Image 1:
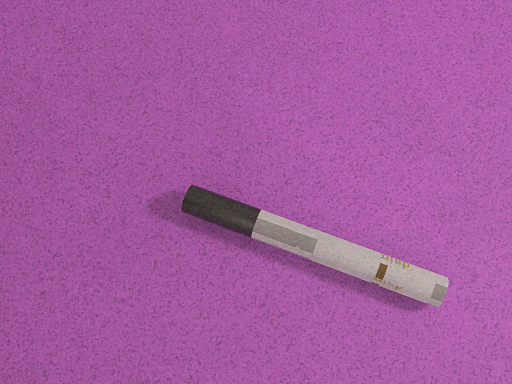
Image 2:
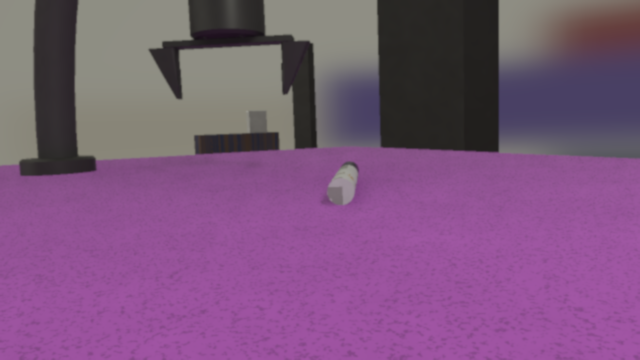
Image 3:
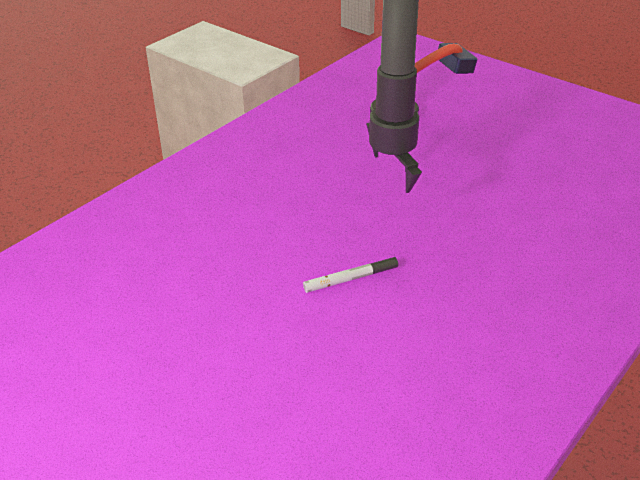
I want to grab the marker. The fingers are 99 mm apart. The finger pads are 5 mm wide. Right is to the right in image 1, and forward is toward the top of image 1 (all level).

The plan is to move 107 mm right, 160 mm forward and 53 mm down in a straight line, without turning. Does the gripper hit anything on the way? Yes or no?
No
